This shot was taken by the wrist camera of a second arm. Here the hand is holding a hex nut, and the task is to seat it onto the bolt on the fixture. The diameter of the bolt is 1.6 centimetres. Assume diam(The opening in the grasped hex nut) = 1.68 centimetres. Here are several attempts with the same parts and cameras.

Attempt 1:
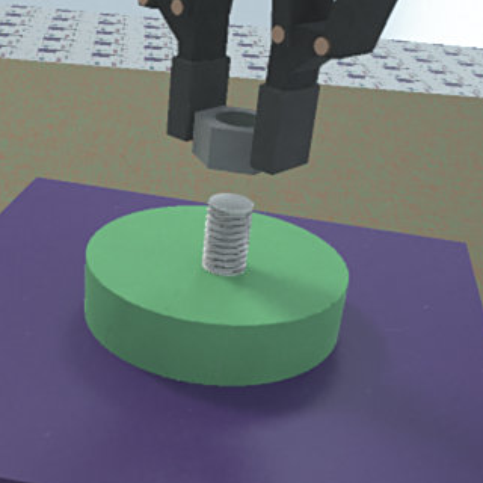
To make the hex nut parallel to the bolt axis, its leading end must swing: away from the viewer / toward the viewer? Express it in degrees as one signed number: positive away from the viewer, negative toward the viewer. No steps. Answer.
0.0
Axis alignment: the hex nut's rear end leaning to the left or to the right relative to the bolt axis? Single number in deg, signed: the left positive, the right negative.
0.0
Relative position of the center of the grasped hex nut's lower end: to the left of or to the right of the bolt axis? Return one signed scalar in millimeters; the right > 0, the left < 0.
0
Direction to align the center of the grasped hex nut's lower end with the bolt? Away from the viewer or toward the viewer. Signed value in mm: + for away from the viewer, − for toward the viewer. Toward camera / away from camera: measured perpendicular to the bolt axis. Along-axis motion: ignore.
0
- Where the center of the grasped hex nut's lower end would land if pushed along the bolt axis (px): (231, 201)
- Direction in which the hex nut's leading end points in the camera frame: [-0.10, 0.86, 0.49]
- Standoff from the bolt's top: 15 mm

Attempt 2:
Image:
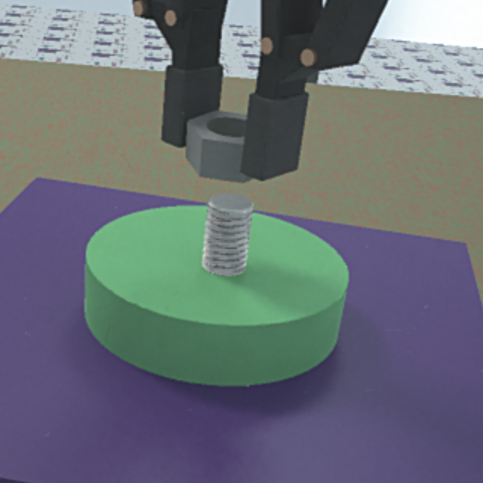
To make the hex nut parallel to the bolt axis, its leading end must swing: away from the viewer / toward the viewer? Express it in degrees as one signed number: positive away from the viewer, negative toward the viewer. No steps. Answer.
-5.0
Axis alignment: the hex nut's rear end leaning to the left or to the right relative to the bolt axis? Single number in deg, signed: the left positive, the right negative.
0.9
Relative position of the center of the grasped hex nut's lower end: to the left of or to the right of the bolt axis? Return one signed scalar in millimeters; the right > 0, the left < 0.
-2
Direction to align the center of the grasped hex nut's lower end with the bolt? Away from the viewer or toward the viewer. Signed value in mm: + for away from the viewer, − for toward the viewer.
-7
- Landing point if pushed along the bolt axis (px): (224, 192)
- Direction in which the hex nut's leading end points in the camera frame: [-0.08, 0.82, 0.57]
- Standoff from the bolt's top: 10 mm

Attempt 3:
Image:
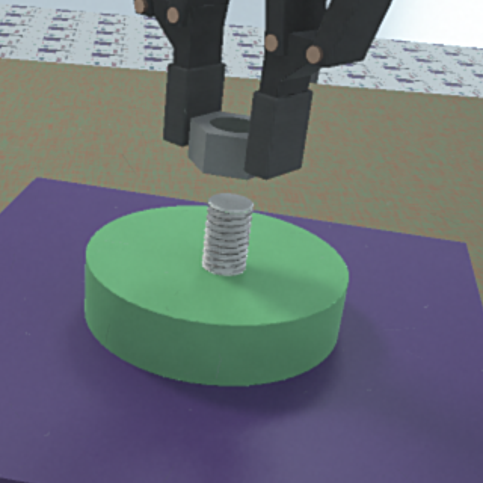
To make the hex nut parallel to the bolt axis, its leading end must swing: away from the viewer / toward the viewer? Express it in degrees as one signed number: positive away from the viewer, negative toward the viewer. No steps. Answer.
0.0
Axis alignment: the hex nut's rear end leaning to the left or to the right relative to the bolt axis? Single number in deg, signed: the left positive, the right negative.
0.0
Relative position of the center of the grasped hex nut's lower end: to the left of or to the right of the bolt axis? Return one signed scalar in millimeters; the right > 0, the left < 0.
-1
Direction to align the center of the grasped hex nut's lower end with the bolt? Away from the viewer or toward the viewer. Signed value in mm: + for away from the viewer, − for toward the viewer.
-4
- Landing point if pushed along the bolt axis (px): (227, 196)
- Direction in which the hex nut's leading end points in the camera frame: [-0.10, 0.86, 0.49]
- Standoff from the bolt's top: 12 mm

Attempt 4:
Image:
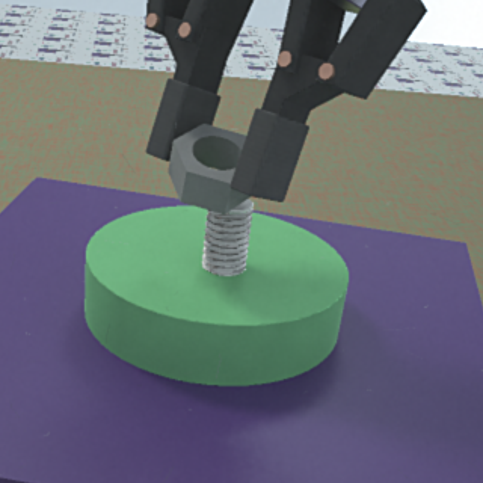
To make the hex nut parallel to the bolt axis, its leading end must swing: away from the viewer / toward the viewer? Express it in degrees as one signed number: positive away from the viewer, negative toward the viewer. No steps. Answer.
-20.1
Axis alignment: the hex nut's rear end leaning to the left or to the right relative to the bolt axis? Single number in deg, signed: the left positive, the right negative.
-5.8
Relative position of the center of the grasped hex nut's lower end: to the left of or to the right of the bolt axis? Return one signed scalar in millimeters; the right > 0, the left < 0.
-7
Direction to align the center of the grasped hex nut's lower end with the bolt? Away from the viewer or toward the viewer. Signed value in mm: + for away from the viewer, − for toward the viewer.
0
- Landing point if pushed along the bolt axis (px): (209, 198)
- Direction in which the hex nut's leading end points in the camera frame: [-0.19, 0.63, 0.76]
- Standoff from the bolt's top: 5 mm

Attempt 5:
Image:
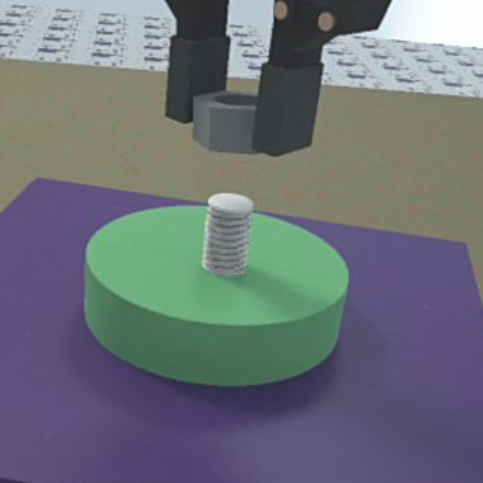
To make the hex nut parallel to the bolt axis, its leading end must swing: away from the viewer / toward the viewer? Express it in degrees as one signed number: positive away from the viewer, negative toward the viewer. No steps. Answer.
3.3
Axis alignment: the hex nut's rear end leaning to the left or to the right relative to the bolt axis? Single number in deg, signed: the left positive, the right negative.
4.0
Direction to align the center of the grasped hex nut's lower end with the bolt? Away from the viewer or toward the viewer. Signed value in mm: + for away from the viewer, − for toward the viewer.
5
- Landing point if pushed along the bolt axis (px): (230, 207)
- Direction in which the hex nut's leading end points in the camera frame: [-0.04, 0.90, 0.44]
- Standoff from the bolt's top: 22 mm

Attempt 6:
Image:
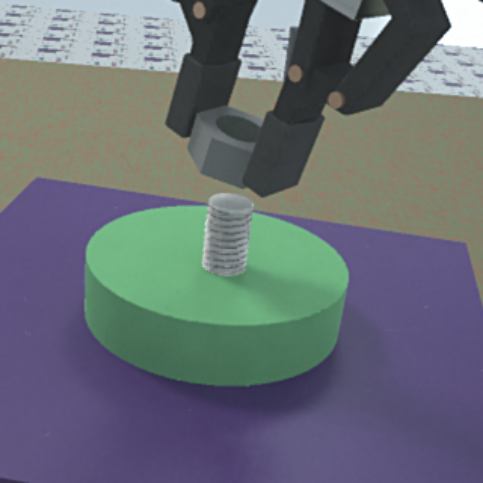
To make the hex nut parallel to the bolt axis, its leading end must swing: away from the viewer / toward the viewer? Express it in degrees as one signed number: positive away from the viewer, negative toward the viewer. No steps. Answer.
-9.3
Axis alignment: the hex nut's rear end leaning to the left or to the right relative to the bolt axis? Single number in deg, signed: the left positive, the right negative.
-11.3
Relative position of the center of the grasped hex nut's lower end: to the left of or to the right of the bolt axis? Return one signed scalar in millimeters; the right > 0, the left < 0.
-2
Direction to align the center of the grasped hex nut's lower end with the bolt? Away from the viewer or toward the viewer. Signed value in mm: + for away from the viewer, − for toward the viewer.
-2
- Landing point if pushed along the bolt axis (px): (224, 198)
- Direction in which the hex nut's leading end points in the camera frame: [-0.29, 0.74, 0.61]
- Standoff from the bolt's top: 12 mm

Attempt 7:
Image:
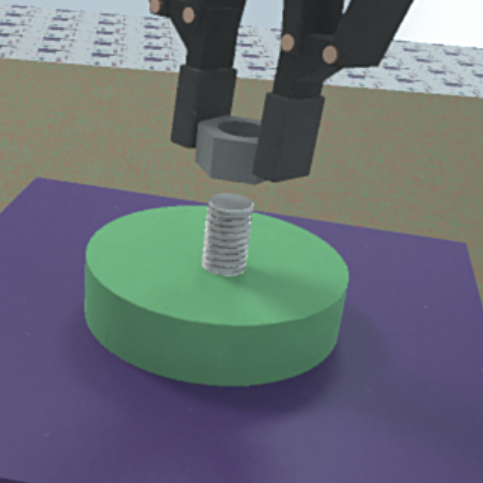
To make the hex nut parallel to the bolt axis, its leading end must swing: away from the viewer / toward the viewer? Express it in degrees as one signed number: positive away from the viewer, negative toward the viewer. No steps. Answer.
0.0
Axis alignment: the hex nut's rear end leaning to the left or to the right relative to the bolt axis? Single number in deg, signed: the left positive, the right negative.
0.0
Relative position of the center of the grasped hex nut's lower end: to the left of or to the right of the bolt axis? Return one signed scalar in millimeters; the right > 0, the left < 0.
1
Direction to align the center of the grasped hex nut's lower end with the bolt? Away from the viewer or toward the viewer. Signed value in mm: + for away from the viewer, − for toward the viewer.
-1
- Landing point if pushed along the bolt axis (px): (234, 200)
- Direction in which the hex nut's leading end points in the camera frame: [-0.10, 0.86, 0.49]
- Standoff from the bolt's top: 11 mm

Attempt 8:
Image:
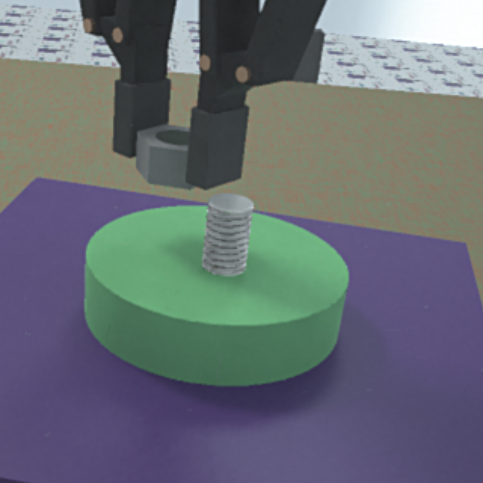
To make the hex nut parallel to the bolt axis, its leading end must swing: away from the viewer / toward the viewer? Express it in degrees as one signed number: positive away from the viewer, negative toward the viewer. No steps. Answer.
0.0
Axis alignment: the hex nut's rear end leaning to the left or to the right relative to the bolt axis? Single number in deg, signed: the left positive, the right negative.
0.0
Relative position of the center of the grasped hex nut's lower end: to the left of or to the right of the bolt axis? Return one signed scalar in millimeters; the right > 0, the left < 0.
-20
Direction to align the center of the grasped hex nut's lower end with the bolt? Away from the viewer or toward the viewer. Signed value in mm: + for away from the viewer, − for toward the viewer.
-18
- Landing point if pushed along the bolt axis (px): (176, 176)
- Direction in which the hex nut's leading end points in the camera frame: [-0.10, 0.86, 0.49]
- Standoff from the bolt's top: 1 mm
